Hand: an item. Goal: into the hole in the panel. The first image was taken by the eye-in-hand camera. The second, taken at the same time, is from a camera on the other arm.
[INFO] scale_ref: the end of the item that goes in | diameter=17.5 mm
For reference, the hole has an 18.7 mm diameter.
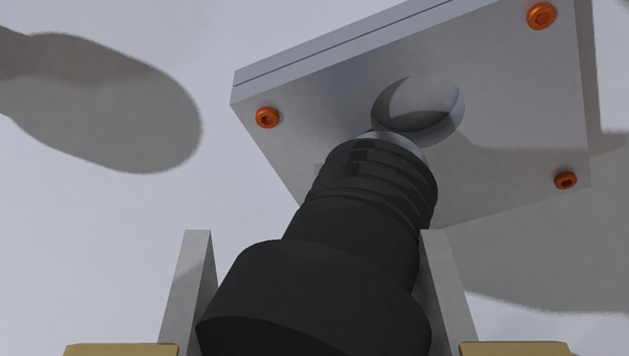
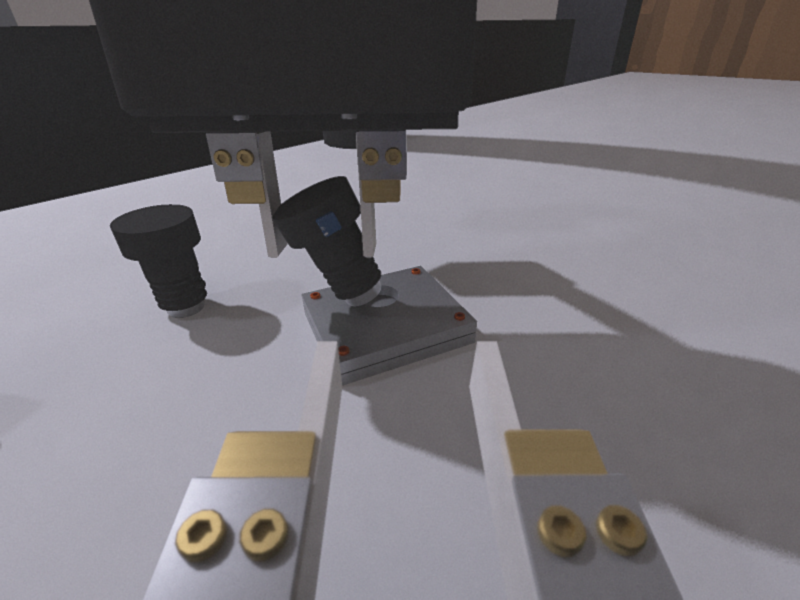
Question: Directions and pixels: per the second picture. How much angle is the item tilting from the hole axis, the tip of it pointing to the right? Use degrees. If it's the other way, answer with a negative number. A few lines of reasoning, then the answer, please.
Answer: Tip at (364, 294)
30 mm back along its center line: (332, 237)
If it were straight, that would be at (359, 232)
The difference has a component of 27.5 px to the left
At about 2.47 px/mm, that's 27.5 / 2.47 = 11.1 mm
Its back end leans asin(11.1 / 30) = 22° that way, so its tip points to the right
So: 22
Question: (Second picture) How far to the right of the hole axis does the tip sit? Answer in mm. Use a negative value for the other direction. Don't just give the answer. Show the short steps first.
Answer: Tip at (364, 294), hole at (379, 295)
Gap along the axis ≈ 6.0 mm
Pushed straight in, it lands at (365, 305)
Its miss has a component of 14.5 px to the left
Scale that way ≈ 2.17 px/mm
Offset = 14.5 / 2.17 = 6.7 mm
So: -6.7
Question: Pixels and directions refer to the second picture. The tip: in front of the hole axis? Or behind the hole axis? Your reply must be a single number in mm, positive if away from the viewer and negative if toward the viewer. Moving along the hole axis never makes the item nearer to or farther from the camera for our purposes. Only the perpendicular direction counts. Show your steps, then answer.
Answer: The second picture: tip at (364, 294), hole at (379, 295)
The first picture: tip at (387, 164), hole at (417, 114)
Let g be the gap along the axis, d the offset away from the second picture's camera, and s the offset to the right in the second picture
s ≈ -6.7 mm
In the second picture it looks 1.1 mm out along the axis: 0.84 g + 0.54 d + 0.01 s = 1.1
In the first picture it looks 8.1 mm out along the axis: 0.63 g - 0.75 d + 0.18 s = 8.1
Solving: g = 6.1 mm, d = -7.3 mm
So: -7.3
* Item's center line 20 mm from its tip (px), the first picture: (357, 237)
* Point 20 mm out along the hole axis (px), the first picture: (435, 185)
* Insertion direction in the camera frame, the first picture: [-0.02, -0.70, 0.71]
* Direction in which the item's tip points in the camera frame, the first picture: [0.36, -0.66, 0.66]
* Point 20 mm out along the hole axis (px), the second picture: (376, 257)
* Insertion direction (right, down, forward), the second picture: [0.01, 0.83, 0.56]
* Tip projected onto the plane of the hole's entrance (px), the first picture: (384, 144)
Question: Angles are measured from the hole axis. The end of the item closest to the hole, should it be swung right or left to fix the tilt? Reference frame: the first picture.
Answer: It should be swung left.
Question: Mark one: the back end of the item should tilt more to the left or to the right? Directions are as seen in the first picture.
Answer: right
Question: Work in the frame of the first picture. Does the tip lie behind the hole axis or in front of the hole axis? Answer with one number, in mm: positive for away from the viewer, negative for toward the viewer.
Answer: 5.9
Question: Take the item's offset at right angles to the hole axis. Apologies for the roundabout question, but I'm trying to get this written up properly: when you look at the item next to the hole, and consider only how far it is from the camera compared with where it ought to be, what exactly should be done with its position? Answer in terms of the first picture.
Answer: Move it closer to the camera
